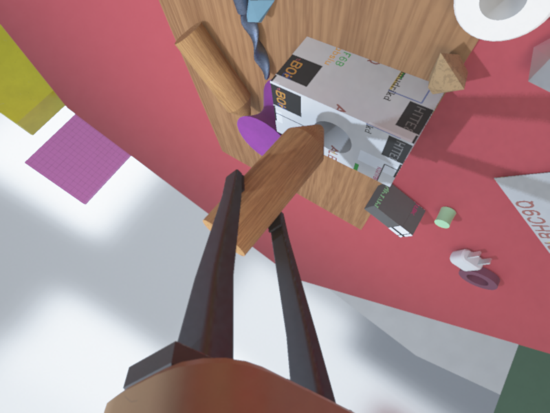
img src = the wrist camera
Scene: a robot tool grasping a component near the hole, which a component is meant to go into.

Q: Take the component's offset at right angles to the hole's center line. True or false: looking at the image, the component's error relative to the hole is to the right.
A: False
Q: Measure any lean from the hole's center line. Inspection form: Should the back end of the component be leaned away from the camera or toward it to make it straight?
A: The back end should be leaned 3° away from the camera.
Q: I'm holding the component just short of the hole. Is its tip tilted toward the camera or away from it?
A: Away from the camera.
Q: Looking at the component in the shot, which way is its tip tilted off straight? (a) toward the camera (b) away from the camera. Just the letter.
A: b
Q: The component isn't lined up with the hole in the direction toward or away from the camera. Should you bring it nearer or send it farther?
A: Farther
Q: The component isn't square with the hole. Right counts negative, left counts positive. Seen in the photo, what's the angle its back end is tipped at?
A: 4°
